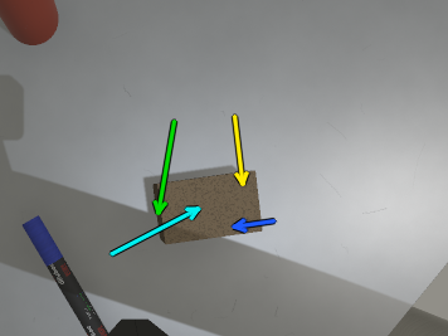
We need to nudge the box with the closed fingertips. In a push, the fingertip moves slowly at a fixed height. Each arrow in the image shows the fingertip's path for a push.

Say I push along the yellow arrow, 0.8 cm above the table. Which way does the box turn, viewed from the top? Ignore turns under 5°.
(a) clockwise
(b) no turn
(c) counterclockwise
a
